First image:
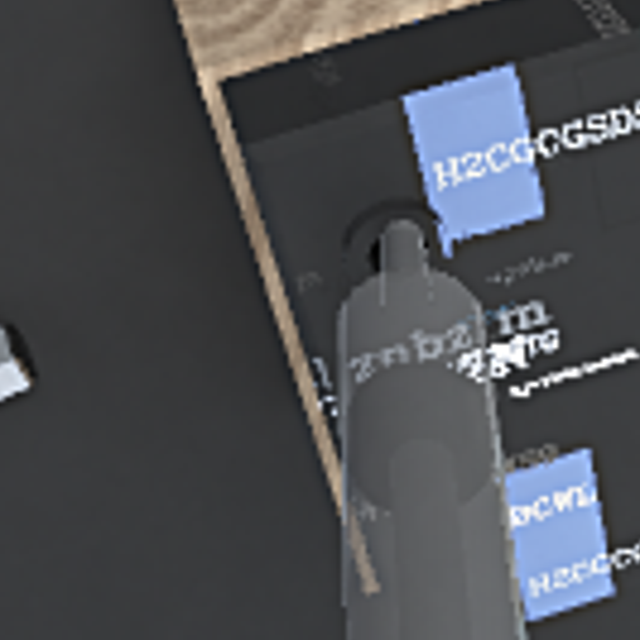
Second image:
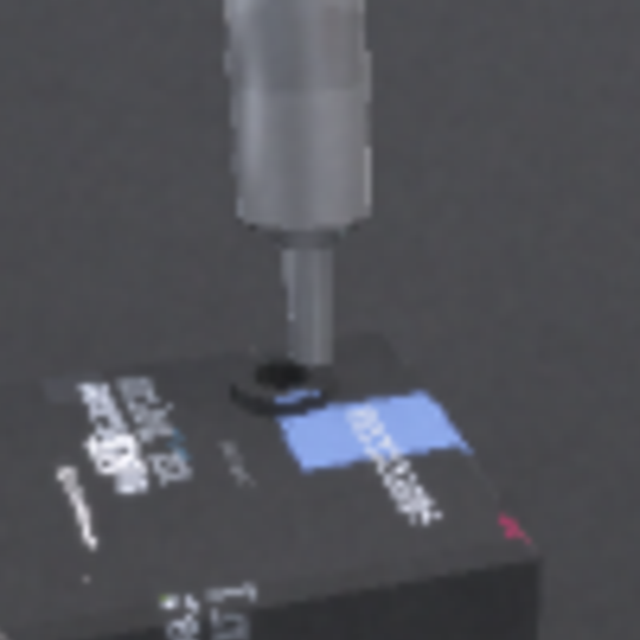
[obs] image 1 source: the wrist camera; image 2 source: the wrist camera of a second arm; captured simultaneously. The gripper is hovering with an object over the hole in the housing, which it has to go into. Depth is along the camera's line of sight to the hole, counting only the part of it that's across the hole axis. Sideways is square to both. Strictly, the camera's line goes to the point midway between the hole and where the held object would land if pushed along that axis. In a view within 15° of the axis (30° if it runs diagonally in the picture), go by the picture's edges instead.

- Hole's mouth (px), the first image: (398, 254)
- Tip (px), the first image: (402, 236)
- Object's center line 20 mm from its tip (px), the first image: (413, 367)
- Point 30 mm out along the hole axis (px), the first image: (484, 455)
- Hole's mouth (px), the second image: (282, 375)
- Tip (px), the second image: (312, 361)
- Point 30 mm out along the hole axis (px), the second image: (267, 71)
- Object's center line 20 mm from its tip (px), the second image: (302, 151)
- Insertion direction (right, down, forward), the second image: [-0.03, 0.81, 0.58]
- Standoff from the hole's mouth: 1.4 mm
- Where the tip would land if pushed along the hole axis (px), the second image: (312, 374)
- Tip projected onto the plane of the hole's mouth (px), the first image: (399, 228)
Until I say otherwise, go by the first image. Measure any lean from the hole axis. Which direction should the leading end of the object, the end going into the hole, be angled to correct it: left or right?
left
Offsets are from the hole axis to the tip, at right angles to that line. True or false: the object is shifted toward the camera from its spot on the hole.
True
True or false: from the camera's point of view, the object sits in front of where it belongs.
True
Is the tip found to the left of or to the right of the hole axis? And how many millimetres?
1.0 mm right
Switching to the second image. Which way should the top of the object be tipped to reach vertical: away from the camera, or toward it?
toward
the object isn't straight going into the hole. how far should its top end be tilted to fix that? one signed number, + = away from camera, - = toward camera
-10.7°
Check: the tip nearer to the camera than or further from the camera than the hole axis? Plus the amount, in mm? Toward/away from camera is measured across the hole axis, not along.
0.0 mm
